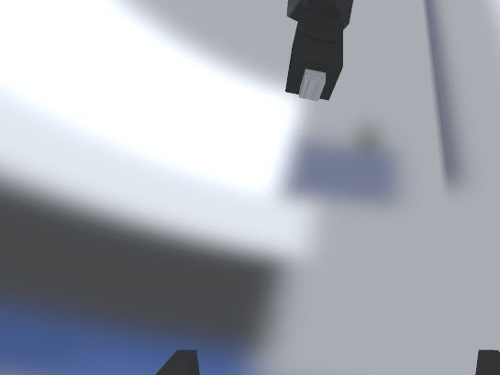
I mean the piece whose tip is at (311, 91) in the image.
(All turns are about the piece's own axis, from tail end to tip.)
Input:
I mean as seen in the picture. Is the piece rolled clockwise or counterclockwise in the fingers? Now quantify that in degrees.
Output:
16° counterclockwise
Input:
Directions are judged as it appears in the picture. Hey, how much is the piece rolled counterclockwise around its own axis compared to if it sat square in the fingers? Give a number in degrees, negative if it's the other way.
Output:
16
